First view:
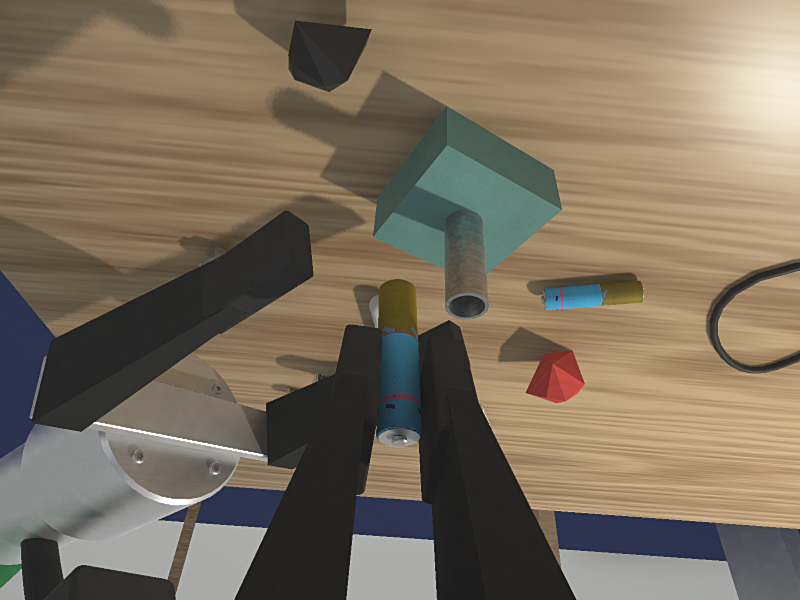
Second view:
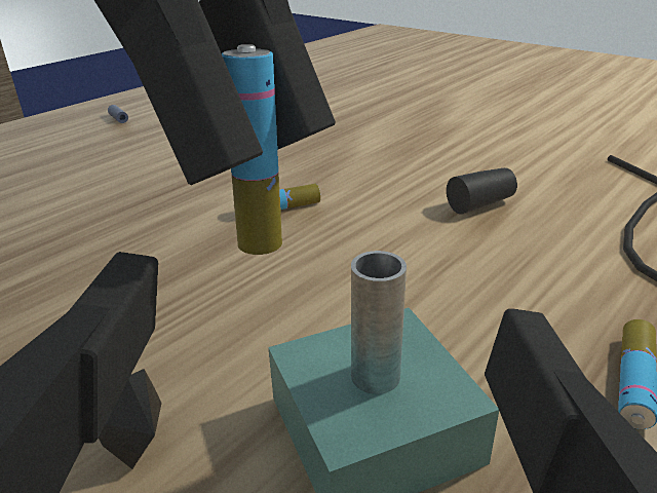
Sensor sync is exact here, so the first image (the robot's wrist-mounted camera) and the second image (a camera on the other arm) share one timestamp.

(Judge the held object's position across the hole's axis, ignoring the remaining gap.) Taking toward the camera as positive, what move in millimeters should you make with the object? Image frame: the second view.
-5.0 mm

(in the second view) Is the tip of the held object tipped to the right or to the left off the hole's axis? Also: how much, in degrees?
left, 1°

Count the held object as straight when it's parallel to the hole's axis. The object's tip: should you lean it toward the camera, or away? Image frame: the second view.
away

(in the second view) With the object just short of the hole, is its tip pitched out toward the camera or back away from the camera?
Out toward the camera
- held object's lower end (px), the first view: (397,290)
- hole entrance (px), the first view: (466,306)
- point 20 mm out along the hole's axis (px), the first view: (468,360)
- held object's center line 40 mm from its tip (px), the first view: (399,421)
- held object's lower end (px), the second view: (260,245)
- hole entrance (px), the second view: (378,265)
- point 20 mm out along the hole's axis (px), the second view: (380,194)
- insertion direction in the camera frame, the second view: [0.02, 0.86, 0.52]
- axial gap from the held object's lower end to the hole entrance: 10.1 mm
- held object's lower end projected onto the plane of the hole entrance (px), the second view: (263,280)
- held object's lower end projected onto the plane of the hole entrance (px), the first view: (399,263)

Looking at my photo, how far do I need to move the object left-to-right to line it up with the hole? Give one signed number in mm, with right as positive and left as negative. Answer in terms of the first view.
+20.9 mm

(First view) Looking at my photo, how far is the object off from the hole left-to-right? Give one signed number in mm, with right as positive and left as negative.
-20.9 mm
